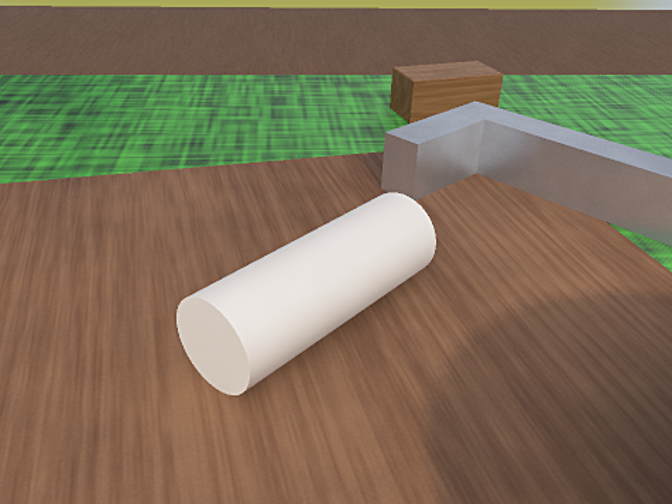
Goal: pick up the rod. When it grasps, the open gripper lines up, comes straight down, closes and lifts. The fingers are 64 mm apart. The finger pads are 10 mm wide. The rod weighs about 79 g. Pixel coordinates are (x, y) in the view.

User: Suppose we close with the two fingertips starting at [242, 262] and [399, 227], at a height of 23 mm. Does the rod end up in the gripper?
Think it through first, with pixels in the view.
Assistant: Way in: a finger hits the rod at [399, 197].
Answer: No.
